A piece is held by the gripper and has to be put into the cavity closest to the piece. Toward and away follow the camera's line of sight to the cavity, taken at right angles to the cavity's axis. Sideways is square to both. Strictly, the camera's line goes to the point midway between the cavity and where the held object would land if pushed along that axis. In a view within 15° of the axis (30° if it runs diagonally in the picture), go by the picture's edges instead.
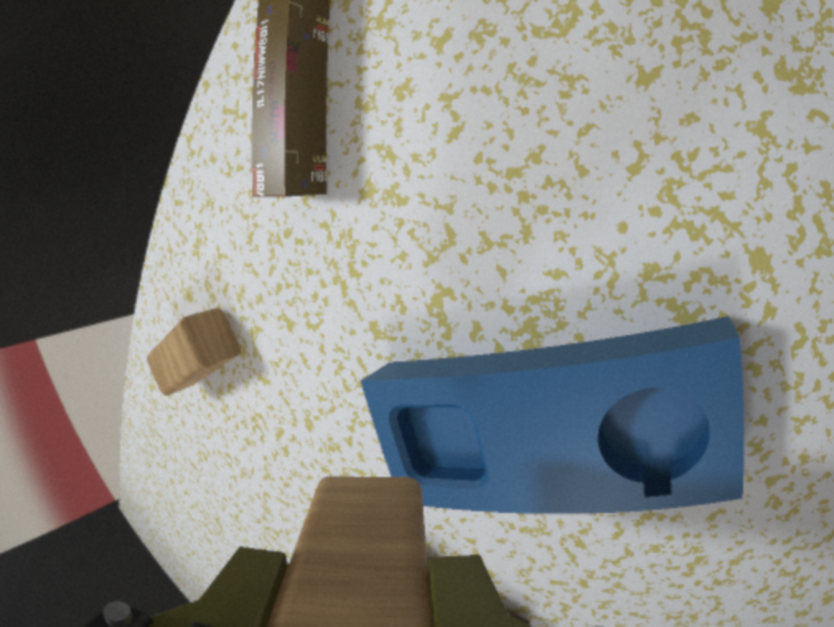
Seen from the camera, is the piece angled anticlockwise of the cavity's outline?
No
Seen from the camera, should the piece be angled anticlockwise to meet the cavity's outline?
Yes
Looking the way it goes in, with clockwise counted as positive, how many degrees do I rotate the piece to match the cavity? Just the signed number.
-13
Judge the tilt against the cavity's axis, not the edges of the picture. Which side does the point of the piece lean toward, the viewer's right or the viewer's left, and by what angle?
The viewer's left, 20°
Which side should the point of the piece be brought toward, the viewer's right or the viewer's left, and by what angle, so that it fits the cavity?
The viewer's right, 20°
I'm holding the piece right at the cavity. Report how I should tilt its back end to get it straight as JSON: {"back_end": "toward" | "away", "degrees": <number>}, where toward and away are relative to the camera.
{"back_end": "away", "degrees": 26}
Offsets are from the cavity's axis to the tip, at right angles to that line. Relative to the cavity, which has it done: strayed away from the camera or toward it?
toward
